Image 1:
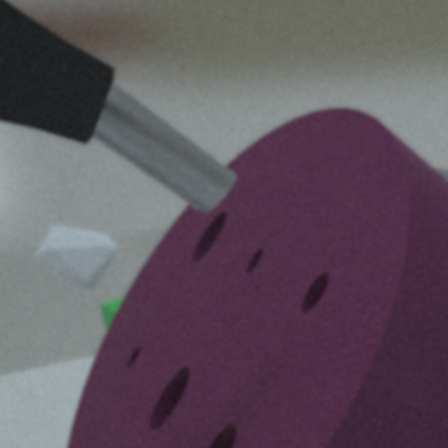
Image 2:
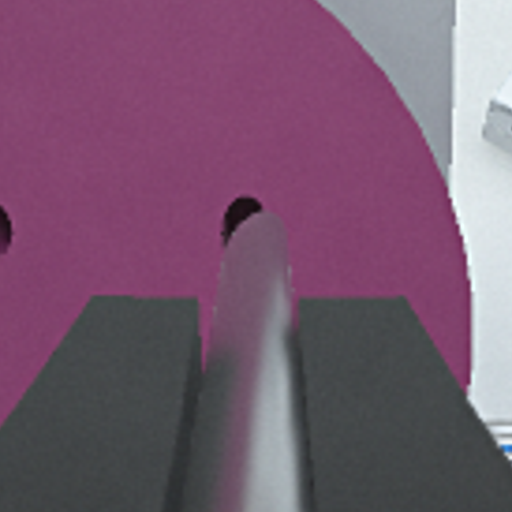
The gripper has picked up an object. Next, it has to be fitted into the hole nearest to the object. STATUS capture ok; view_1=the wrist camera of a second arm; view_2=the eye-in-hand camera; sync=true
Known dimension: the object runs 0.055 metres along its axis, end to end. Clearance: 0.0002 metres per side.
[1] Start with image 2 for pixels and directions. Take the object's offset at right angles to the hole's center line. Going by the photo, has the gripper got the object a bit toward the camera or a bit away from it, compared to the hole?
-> A bit toward the camera, 6.4 mm.
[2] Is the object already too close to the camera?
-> Yes
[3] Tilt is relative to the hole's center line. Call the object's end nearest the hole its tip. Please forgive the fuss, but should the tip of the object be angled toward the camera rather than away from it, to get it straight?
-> Yes
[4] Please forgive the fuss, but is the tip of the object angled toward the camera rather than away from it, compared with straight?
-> No
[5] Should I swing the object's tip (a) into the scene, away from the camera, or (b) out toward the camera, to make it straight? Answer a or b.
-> b
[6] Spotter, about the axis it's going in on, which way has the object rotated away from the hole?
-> Clockwise
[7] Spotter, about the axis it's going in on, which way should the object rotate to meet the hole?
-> Counterclockwise
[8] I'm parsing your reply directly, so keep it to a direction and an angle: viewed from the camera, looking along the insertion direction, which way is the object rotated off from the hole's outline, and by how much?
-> clockwise 21.0°
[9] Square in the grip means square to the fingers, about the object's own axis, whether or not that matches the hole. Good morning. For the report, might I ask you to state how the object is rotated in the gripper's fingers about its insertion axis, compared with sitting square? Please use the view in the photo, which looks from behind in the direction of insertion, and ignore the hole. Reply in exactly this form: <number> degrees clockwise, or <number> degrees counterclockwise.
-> 21.0 degrees clockwise
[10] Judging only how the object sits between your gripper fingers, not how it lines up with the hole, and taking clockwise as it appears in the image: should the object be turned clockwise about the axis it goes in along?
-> No
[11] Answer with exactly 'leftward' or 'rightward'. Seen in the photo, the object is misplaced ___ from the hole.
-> rightward
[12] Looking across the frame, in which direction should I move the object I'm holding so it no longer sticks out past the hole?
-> To the left.
